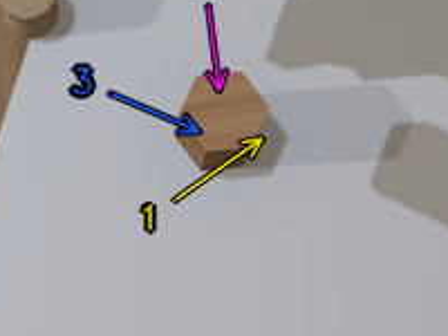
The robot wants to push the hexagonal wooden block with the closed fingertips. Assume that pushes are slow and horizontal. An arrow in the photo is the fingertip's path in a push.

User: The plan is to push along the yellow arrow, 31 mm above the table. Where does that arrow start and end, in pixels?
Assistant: From (174, 200) to (260, 139)

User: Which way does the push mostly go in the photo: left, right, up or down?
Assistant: right

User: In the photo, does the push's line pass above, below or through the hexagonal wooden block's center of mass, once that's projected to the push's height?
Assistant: Below it

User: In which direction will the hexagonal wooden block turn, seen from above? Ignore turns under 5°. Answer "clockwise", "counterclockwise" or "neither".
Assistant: counterclockwise
